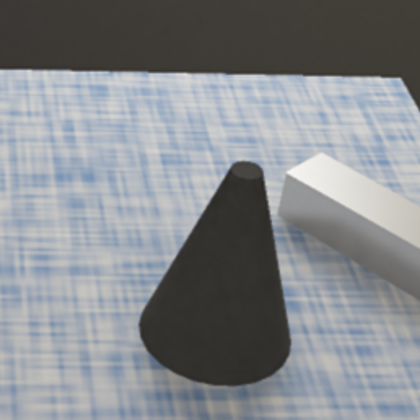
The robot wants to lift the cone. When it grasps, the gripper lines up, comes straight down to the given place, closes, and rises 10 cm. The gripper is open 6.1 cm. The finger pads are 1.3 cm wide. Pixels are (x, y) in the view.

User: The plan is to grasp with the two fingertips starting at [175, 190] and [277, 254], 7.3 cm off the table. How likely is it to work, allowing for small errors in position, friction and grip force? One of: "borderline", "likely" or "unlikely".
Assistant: borderline
